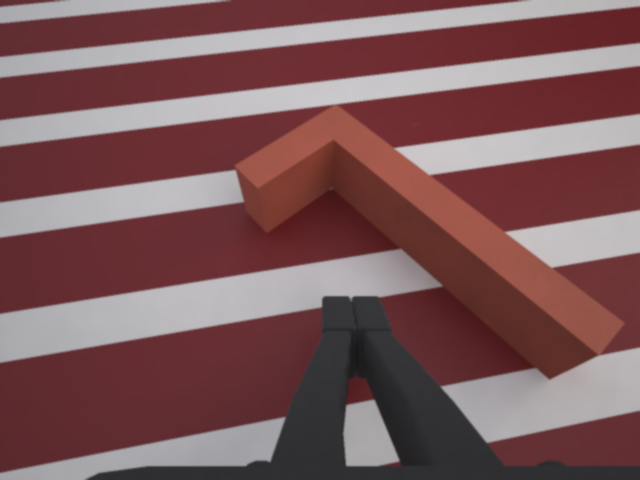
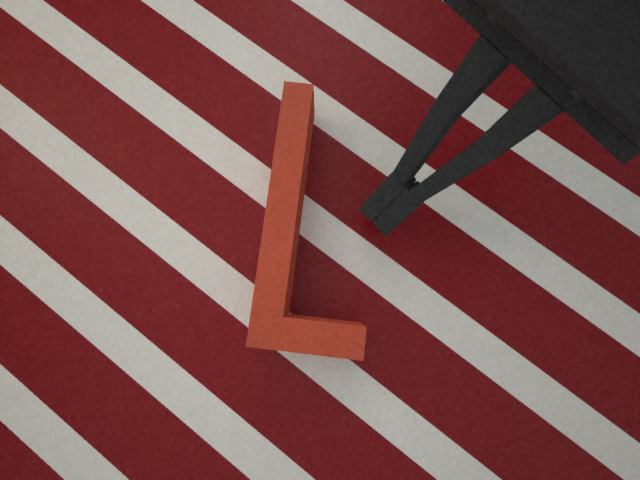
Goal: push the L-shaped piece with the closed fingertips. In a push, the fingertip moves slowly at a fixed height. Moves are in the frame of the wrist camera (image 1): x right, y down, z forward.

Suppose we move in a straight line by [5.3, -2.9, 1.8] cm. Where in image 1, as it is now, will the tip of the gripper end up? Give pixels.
[488, 232]

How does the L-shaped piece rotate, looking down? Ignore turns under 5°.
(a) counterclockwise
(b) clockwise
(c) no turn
a
